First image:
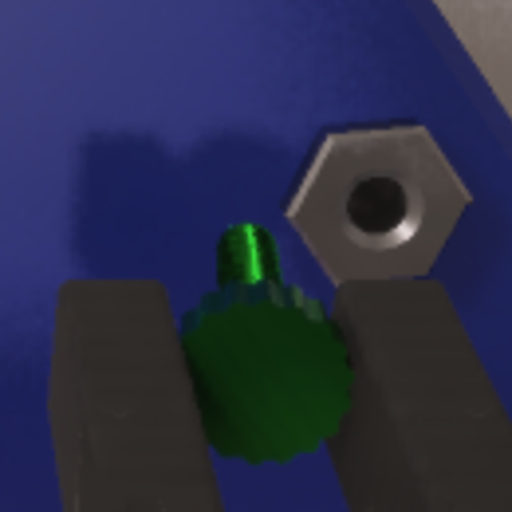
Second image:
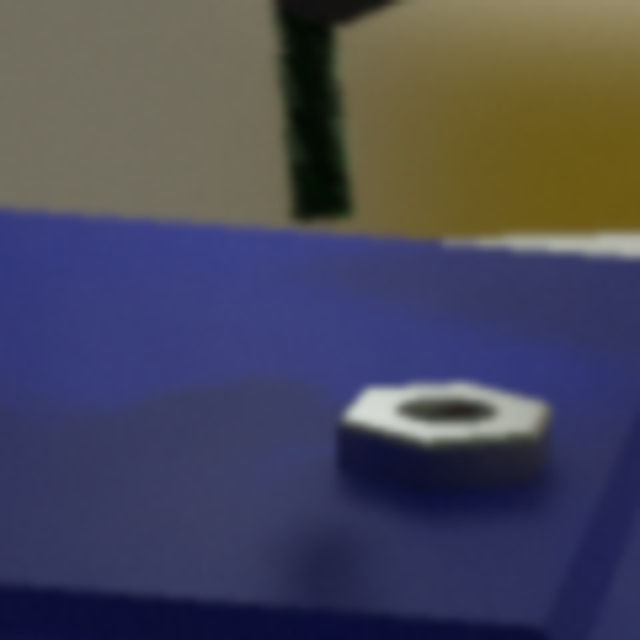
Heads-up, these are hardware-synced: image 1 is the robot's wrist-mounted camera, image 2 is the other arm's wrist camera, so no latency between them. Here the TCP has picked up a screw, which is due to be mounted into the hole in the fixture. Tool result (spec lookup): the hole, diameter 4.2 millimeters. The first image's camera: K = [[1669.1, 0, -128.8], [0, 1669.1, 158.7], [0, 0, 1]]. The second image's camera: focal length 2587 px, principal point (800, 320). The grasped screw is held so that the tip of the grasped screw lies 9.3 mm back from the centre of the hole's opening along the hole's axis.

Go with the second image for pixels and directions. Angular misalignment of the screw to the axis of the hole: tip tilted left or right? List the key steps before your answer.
Tip at (322, 217)
10 mm back along its center line: (306, 44)
If it were straight, that would be at (326, 45)
The difference has a component of 20.3 px left
At about 17.82 px/mm, that's 20.3 / 17.82 = 1.1 mm
Its tail end leans asin(1.1 / 10) = 6° that way, so its tip points right
Answer: right

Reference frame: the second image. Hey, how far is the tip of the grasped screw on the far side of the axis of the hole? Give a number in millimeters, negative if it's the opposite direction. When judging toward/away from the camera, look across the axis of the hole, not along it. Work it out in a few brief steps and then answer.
The second image: tip at (322, 217), hole at (447, 410)
The first image: tip at (246, 250), hole at (380, 209)
Let g be the gap along the axis, d the offset away from the second image's camera, and s the offset to the right in the second image
s ≈ -7.3 mm
In the second image it looks 10.9 mm out along the axis: 0.96 g + 0.27 d + 0.01 s = 10.9
In the first image it looks -3.1 mm out along the axis: 0.36 g - 0.93 d - 0.1 s = -3.1
Solving: g = 9.3 mm, d = 7.7 mm
Answer: 7.7

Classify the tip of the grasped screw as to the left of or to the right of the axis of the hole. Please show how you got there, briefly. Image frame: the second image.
Tip at (322, 217), hole at (447, 410)
Gap along the axis ≈ 9.3 mm
Pushed straight in, it lands at (319, 372)
Its miss has a component of 128.7 px left
Scale that way ≈ 17.61 px/mm
Offset = 128.7 / 17.61 = 7.3 mm
Answer: left
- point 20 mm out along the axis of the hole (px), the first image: (462, 306)
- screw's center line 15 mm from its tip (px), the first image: (256, 342)
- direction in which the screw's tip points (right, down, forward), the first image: [0.18, -0.29, 0.94]
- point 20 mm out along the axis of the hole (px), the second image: (459, 57)
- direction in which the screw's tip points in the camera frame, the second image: [0.06, 0.98, 0.19]
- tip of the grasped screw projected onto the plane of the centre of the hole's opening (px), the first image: (225, 210)

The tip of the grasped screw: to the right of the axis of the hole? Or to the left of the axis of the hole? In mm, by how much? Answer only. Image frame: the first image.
10.6 mm left

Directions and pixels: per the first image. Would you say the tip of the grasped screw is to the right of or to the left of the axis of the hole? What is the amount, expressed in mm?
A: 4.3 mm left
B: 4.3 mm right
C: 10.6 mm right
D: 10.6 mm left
D

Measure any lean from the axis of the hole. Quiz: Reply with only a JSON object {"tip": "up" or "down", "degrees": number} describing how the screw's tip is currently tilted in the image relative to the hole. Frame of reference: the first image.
{"tip": "up", "degrees": 3}
